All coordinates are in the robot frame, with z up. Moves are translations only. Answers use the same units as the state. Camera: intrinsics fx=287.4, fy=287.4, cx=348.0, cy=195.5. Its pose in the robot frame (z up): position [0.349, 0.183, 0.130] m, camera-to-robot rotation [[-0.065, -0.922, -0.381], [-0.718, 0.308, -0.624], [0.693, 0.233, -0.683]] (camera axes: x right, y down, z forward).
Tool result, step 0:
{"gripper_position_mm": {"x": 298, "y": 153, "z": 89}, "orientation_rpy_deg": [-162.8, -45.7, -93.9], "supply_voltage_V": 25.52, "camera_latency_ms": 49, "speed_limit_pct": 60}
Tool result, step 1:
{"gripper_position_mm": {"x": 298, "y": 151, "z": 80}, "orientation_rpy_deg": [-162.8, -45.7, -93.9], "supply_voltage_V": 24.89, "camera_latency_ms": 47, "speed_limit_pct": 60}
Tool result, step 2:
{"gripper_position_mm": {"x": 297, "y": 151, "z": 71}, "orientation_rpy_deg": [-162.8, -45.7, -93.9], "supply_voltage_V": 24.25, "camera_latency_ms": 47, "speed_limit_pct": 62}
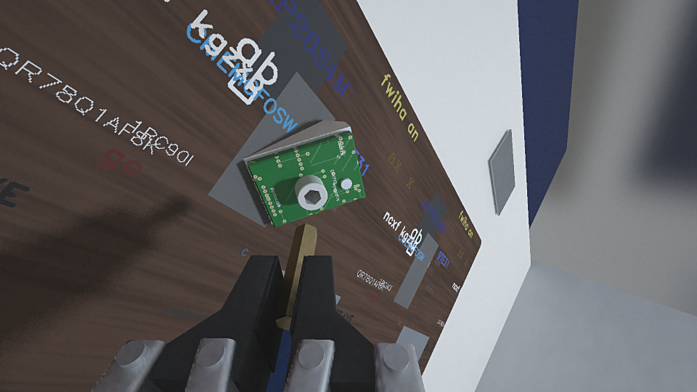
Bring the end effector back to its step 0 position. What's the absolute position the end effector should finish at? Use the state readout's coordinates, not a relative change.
{"x": 298, "y": 153, "z": 89}
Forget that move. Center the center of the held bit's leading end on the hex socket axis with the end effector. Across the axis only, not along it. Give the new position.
{"x": 290, "y": 144, "z": 74}
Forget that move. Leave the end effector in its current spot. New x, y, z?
{"x": 297, "y": 151, "z": 71}
